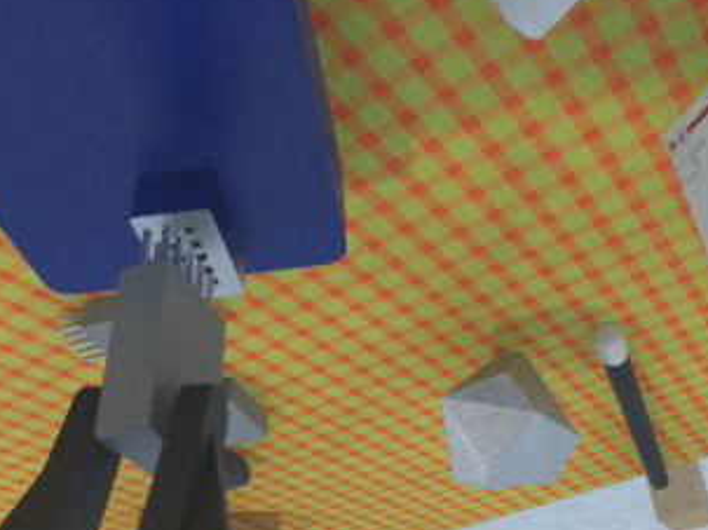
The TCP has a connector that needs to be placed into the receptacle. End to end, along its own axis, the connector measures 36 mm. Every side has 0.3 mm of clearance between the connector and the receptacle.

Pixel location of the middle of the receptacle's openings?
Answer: (191, 259)
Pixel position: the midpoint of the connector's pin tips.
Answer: (180, 254)
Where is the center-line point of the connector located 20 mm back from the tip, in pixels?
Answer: (169, 359)
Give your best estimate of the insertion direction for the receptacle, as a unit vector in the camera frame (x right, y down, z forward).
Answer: [-0.08, -0.83, 0.55]
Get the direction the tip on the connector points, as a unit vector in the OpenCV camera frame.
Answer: [-0.06, -0.83, 0.55]
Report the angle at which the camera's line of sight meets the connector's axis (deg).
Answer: 52
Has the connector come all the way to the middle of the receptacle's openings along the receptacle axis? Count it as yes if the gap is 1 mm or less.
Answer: no
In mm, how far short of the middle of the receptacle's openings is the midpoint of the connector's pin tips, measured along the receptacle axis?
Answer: 2.8 mm
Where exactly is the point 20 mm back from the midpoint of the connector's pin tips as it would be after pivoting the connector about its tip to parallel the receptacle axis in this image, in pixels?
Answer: (171, 359)
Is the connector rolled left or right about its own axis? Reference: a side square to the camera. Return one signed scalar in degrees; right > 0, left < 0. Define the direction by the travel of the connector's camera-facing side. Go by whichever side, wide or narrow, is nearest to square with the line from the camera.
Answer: -33
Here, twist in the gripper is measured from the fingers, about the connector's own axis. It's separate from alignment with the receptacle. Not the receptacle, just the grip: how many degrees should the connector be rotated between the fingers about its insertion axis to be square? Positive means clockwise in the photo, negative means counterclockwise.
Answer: 11°
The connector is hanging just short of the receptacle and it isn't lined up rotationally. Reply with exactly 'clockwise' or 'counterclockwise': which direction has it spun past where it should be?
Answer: counterclockwise
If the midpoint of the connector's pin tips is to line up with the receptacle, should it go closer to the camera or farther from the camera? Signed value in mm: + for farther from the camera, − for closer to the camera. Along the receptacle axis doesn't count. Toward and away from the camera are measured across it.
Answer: 4.6
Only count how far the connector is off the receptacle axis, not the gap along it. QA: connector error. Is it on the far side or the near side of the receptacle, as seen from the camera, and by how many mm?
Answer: Near side, 4.6 mm
